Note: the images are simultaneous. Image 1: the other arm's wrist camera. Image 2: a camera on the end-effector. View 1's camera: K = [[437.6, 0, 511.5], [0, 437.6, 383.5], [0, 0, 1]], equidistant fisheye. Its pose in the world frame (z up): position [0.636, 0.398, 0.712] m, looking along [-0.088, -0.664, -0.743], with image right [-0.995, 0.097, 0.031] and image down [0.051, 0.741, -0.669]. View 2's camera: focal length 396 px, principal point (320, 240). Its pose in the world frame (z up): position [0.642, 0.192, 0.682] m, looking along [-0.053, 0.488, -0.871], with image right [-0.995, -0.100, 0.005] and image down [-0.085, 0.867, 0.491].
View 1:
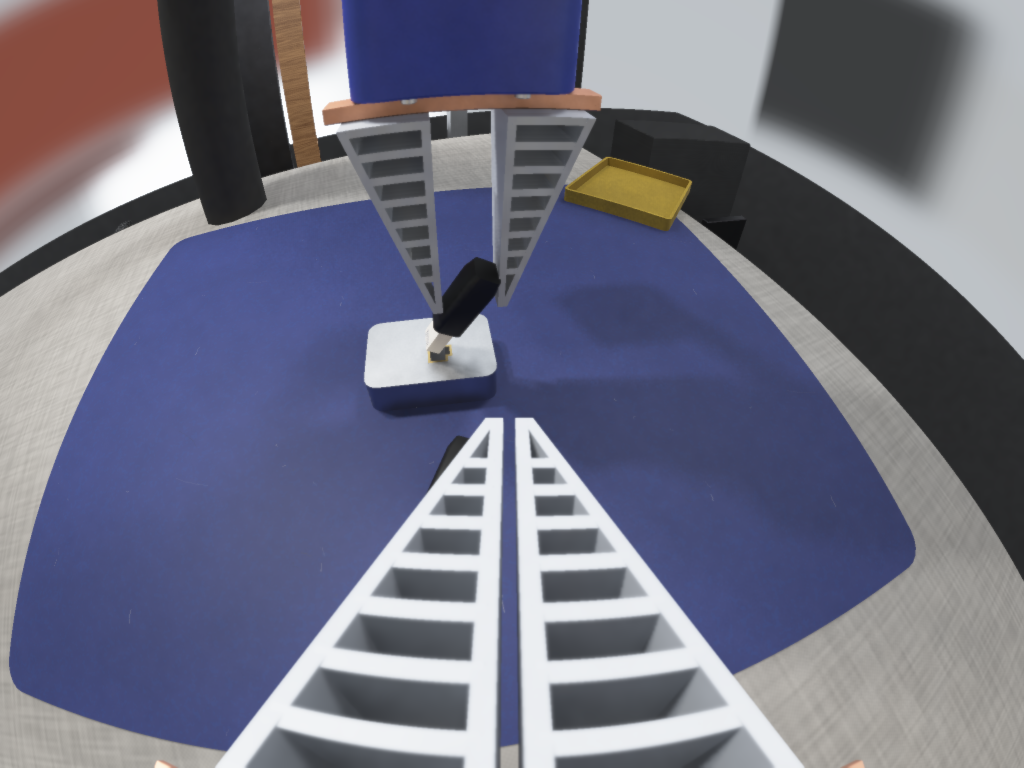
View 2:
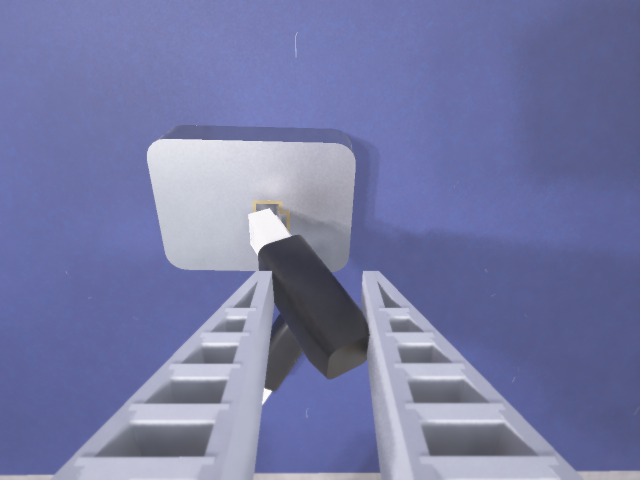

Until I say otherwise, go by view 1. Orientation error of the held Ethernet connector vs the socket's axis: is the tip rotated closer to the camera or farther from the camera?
Farther
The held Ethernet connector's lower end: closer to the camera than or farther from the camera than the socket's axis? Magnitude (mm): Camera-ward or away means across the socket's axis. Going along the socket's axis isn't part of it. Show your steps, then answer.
View 1: tip at (432, 342), socket at (437, 351)
View 2: tip at (259, 226), socket at (268, 221)
Let g be the gap along the axis, d the offset away from view 1's camera, and s the offset to the right in view 1
s ≈ -1.9 mm
In view 1 it looks 4.6 mm out along the axis: 0.73 g + 0.69 d = 4.6
In view 2 it looks 2.0 mm out along the axis: 0.46 g - 0.85 d - 0.25 s = 2.0
Solving: g = 5.3 mm, d = 1.1 mm
=> 1.1 mm farther
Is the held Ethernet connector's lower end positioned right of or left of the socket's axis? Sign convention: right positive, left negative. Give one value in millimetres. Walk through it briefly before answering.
Tip at (432, 342), socket at (437, 351)
Gap along the axis ≈ 5.3 mm
Pushed straight in, it lands at (433, 350)
Its miss has a component of 4.1 px left
Scale that way ≈ 2.13 px/mm
Offset = 4.1 / 2.13 = 1.9 mm
=> -1.9
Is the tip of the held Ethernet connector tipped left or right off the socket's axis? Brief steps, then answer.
Tip at (432, 342)
50 mm back along its center line: (487, 271)
If it were straight, that would be at (420, 247)
The difference has a component of 62.8 px right
At about 2.6 px/mm, that's 62.8 / 2.6 = 24.2 mm
Its rear end leans asin(24.2 / 50) = 29° that way, so its tip points left
=> Left
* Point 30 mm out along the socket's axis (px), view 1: (431, 300)
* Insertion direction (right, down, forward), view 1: [-0.03, 0.67, 0.74]
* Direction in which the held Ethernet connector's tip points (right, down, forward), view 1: [-0.54, 0.48, 0.69]
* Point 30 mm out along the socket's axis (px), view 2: (254, 276)
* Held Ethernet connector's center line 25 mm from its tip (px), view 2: (297, 281)
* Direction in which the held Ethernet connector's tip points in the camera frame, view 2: [-0.49, -0.59, 0.64]
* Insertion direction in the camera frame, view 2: [0.00, -0.49, 0.87]
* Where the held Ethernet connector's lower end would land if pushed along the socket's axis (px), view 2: (261, 218)
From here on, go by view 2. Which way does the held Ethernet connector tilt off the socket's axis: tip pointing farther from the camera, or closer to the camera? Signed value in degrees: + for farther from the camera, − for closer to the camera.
-4
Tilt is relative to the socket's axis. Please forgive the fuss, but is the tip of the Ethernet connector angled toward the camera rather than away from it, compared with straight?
Yes
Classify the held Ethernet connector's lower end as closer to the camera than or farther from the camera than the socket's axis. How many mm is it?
0.5 mm closer
